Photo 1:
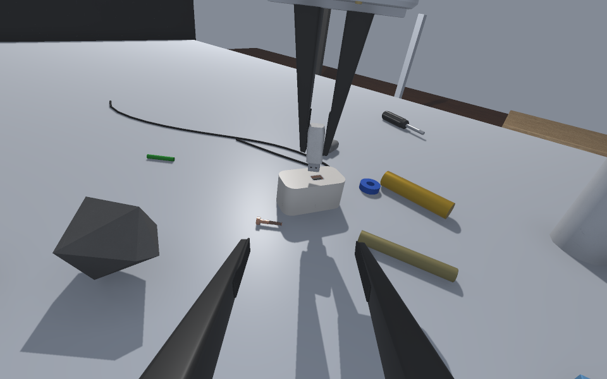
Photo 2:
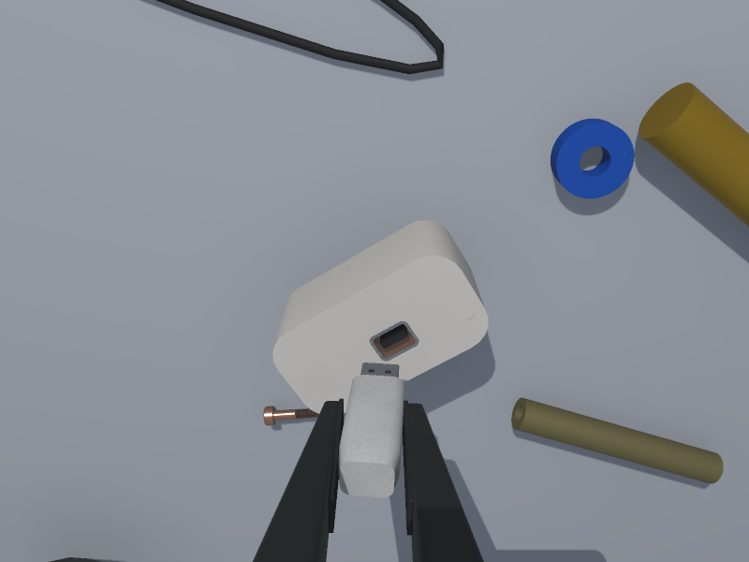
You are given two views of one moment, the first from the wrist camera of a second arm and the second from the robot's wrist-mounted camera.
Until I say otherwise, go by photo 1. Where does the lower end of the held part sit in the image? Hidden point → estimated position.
[313, 169]

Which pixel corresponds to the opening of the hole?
[316, 177]

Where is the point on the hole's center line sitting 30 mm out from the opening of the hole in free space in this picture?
[321, 152]

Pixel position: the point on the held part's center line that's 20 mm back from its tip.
[315, 152]

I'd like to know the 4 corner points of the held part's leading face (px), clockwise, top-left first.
[308, 167], [319, 168], [318, 172], [307, 171]

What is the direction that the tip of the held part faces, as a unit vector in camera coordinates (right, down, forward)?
[-0.04, 0.84, 0.54]

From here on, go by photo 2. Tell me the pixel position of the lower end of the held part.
[380, 373]

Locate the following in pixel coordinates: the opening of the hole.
[394, 341]

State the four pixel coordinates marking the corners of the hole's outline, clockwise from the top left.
[371, 340], [403, 323], [416, 342], [384, 359]

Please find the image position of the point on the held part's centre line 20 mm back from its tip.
[375, 412]

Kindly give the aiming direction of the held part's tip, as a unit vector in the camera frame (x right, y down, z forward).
[0.09, -0.41, 0.91]

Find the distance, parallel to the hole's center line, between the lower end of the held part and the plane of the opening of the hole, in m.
0.0113 m

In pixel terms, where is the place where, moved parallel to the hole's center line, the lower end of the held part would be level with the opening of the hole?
[380, 355]

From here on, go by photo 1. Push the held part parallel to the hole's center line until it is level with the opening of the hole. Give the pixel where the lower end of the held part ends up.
[312, 179]

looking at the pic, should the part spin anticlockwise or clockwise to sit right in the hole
anticlockwise

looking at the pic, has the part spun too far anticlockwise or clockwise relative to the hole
clockwise

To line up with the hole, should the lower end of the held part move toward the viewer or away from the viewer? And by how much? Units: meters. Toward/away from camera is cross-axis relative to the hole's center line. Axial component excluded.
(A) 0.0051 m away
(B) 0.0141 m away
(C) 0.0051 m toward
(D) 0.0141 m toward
A

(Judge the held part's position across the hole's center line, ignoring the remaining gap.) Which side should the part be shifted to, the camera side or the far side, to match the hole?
The far side, 5.1 mm.

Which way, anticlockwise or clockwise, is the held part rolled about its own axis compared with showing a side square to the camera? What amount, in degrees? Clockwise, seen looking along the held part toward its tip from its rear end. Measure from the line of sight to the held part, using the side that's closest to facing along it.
Unclear from this view: probably between 27° clockwise and 15° anticlockwise. A closer look or another angle would help.

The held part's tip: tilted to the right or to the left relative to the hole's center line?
right
